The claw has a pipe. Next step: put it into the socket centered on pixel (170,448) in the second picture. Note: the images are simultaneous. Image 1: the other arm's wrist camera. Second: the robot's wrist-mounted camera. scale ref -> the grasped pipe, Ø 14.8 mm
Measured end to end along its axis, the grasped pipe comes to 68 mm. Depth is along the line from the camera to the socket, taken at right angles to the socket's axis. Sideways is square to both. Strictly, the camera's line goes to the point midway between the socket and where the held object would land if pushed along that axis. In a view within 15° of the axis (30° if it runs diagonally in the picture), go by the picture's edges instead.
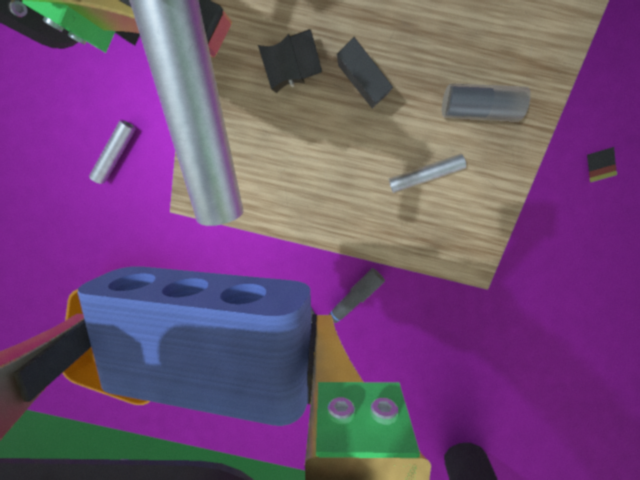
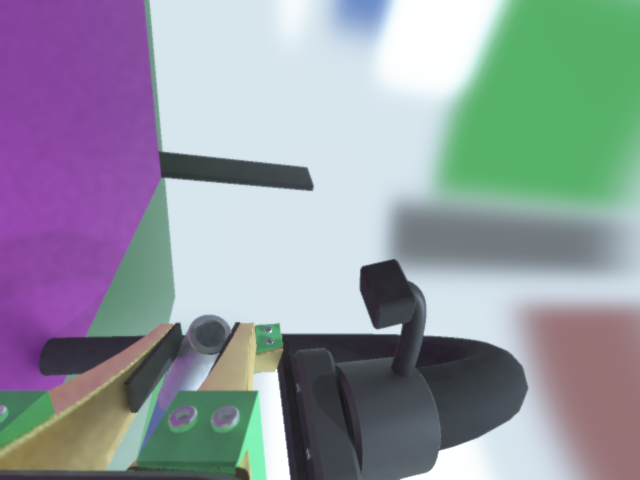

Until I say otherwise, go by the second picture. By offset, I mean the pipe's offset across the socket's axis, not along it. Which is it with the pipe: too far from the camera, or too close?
Too far from the camera, 14.0 mm.

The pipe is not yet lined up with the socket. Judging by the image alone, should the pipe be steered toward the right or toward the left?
Toward the left

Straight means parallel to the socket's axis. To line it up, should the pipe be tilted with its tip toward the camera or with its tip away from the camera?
Tilt it 8° with its tip toward the camera.

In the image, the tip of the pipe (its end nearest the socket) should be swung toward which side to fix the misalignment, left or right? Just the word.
right
